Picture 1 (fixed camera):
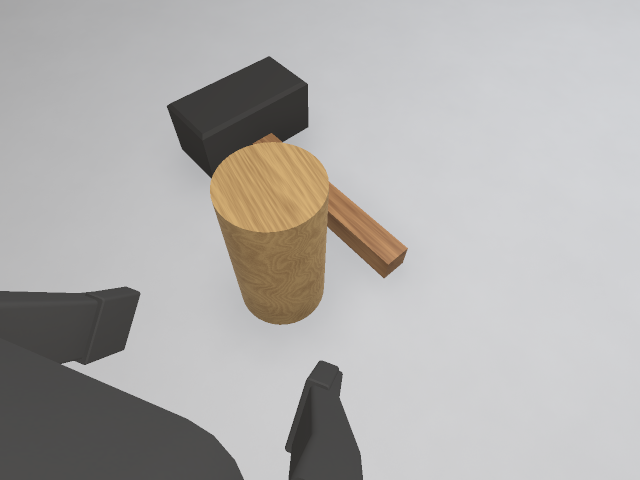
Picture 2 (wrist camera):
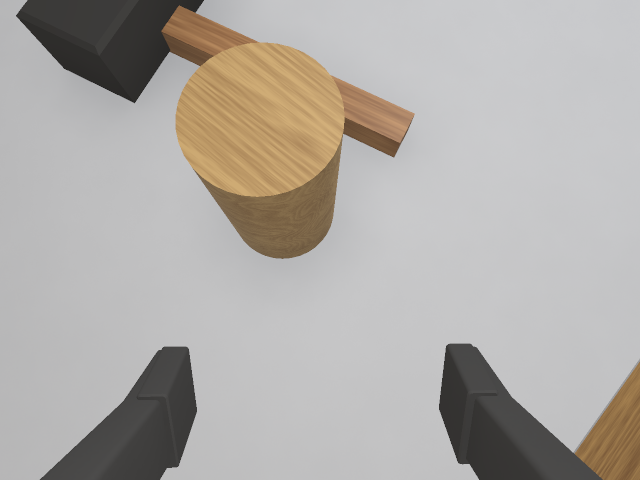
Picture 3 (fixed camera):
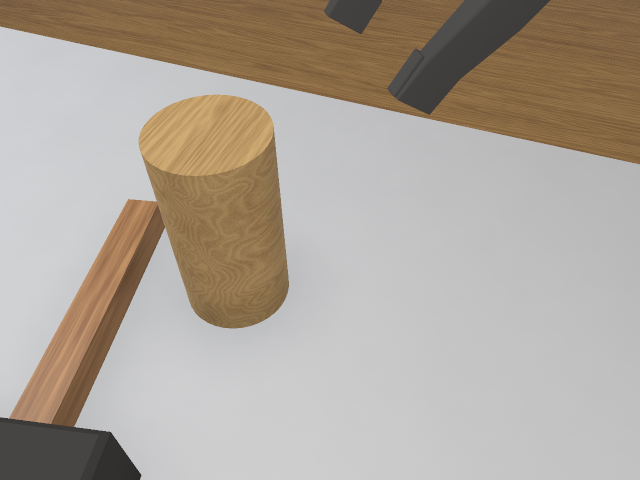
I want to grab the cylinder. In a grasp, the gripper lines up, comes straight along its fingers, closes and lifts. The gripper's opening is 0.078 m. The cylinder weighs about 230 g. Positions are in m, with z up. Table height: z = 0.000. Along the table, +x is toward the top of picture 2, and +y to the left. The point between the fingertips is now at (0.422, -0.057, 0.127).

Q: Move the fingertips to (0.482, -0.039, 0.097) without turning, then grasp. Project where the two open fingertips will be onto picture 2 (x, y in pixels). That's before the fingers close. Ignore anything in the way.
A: (177, 220) and (367, 219)

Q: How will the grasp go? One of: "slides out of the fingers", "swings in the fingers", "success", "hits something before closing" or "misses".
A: slides out of the fingers

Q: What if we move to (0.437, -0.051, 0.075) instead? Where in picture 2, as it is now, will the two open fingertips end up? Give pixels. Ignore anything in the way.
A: (213, 335) and (393, 333)

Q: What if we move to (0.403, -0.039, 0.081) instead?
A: (176, 421) and (369, 419)

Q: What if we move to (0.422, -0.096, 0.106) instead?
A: (316, 375) and (533, 373)
